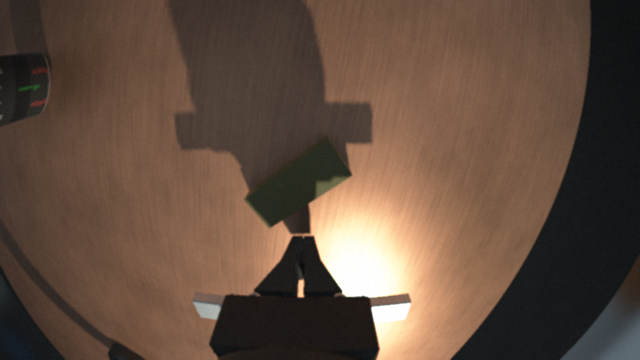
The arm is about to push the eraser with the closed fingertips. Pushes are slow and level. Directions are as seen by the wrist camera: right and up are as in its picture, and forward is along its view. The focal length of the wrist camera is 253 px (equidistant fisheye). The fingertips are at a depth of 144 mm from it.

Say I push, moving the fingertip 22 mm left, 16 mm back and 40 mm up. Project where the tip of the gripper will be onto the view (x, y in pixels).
(258, 174)

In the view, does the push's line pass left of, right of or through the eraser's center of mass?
Left of it

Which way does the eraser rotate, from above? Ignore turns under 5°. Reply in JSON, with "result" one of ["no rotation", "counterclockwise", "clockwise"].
{"result": "clockwise"}
